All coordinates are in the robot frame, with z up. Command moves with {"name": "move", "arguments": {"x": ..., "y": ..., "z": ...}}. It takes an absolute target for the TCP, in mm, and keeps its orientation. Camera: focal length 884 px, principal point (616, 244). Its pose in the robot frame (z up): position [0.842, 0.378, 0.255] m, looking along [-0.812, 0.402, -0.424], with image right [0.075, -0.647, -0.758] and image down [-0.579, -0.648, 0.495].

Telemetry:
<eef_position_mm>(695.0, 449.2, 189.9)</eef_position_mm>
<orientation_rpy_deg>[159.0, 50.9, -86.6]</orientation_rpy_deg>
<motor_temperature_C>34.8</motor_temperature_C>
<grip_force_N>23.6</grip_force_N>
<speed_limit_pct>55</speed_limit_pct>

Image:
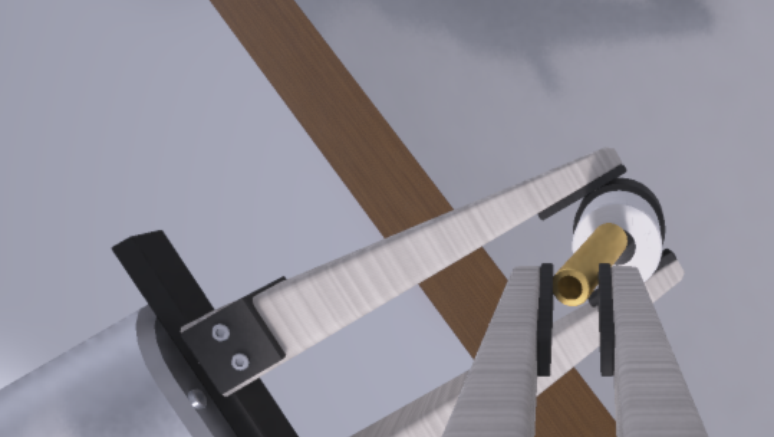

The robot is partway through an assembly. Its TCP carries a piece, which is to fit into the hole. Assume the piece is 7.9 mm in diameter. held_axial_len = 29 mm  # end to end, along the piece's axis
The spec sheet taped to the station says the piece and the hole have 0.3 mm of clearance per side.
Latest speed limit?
55%
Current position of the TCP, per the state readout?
(695.0, 449.2, 189.9)
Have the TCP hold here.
{"name": "move", "arguments": {"x": 695.0, "y": 449.2, "z": 189.9}}
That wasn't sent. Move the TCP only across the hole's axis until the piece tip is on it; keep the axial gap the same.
{"name": "move", "arguments": {"x": 693.7, "y": 447.1, "z": 189.6}}
